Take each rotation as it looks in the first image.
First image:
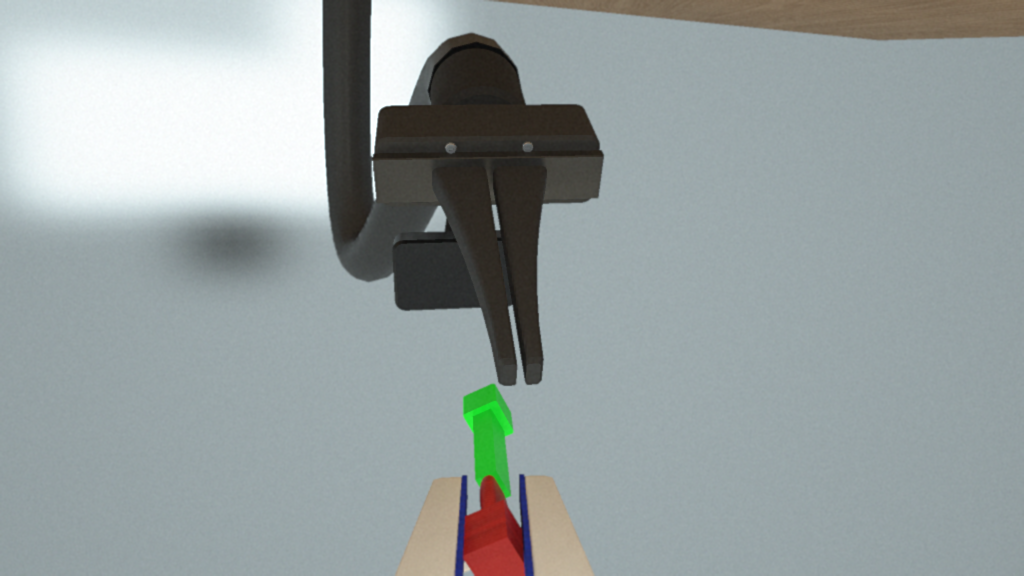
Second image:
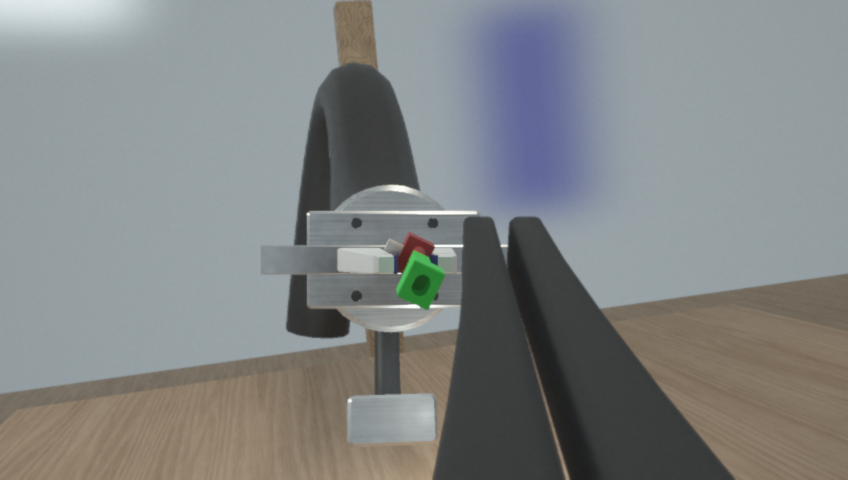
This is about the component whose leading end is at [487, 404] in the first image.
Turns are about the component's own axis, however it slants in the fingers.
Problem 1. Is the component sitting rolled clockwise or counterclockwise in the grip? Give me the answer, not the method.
Counterclockwise

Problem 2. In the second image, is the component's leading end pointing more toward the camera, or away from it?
Toward
